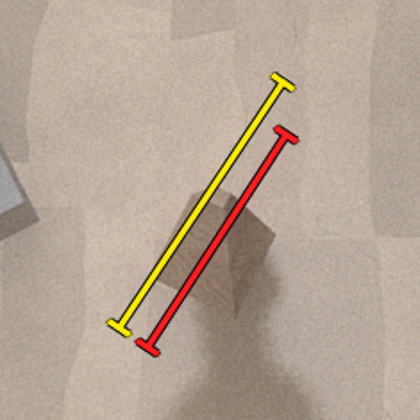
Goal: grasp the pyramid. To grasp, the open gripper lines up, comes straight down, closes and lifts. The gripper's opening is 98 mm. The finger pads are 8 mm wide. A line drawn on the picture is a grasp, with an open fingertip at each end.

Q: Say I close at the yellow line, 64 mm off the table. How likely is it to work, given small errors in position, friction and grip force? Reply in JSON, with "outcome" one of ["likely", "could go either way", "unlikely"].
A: {"outcome": "likely"}
